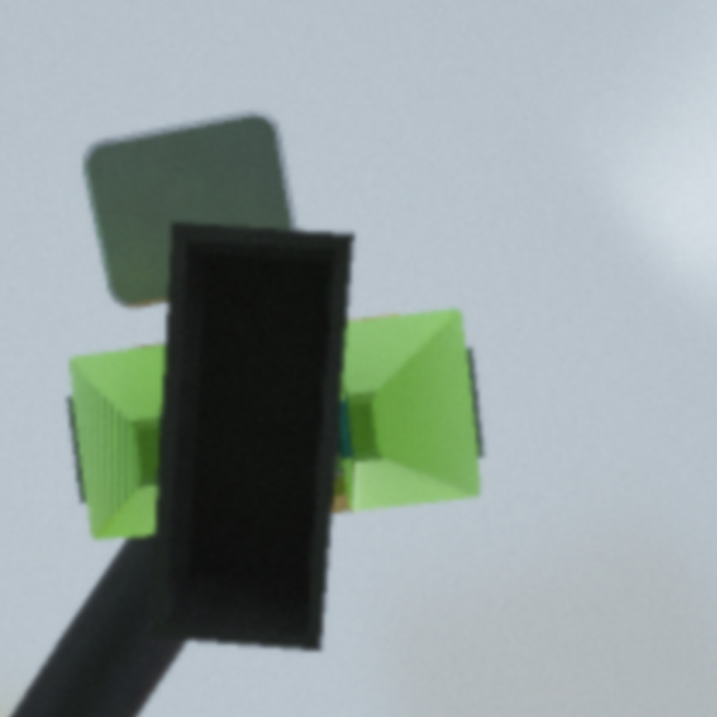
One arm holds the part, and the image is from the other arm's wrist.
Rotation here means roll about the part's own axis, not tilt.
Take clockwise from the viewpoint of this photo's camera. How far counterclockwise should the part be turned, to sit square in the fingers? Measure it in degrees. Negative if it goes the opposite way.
10.9
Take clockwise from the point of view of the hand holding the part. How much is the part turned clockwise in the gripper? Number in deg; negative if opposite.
-10.9
